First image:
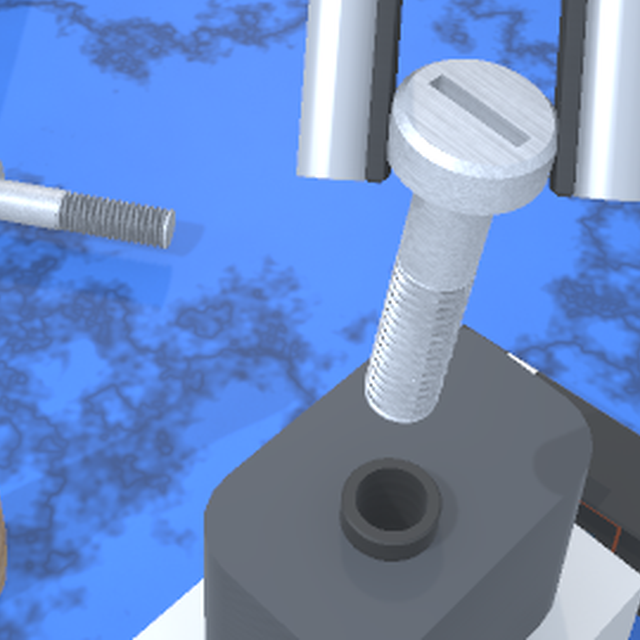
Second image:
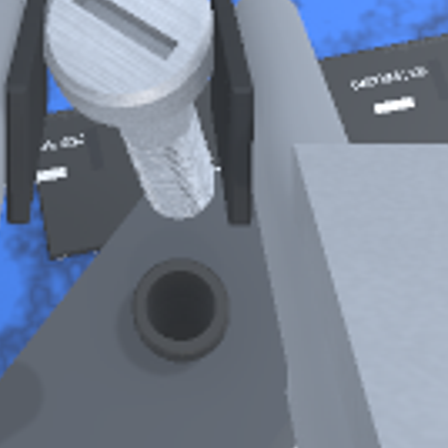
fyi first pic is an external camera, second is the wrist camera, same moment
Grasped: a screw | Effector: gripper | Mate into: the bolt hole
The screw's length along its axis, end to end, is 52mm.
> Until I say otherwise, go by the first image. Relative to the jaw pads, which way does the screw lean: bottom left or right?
left
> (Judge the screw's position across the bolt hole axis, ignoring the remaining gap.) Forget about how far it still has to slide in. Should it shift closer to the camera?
No
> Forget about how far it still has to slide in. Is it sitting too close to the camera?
Yes
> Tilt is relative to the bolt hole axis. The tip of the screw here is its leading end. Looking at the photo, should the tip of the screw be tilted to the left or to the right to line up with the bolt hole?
To the right.
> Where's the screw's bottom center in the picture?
(400, 393)
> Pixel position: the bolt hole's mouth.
(391, 499)
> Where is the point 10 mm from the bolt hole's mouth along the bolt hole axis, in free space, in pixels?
(396, 459)
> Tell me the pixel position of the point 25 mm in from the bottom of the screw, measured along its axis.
(435, 269)
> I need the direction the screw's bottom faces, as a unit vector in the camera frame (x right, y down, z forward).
[-0.15, 0.74, 0.65]
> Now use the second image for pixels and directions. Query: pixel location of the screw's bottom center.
(180, 185)
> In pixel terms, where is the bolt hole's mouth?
(180, 305)
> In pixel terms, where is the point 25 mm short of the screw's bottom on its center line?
(156, 116)
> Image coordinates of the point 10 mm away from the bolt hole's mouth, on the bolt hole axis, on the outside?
(179, 286)
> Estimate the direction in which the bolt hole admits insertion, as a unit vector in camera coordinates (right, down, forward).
[0.07, 0.51, 0.86]
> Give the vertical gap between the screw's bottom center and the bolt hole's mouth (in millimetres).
34.4
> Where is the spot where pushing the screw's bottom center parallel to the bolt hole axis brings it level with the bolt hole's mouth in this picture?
(184, 261)
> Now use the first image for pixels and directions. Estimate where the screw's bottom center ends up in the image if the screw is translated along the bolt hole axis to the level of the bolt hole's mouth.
(382, 539)
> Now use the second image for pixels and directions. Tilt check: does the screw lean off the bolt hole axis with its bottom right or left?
right
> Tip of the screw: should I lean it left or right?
Left.
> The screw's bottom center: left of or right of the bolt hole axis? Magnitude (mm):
1.1 mm right
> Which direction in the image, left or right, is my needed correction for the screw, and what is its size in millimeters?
Left, 1.1 mm
